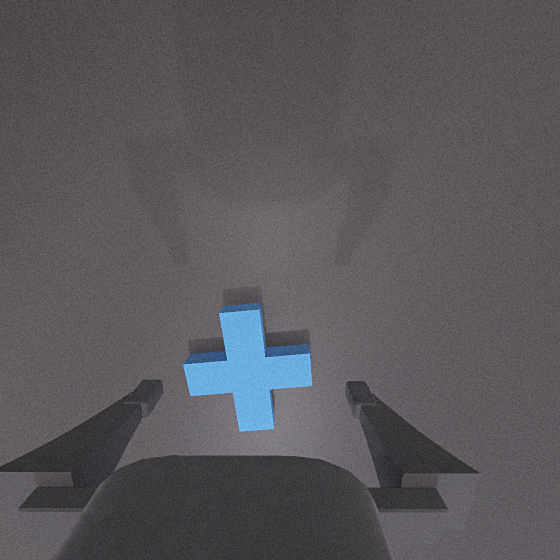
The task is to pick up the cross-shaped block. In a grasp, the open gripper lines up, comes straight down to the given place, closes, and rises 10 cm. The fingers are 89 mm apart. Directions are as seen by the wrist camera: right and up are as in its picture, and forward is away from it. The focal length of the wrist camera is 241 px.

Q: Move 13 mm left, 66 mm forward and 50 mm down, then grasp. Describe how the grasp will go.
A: It's held firmly, and lifts cleanly.
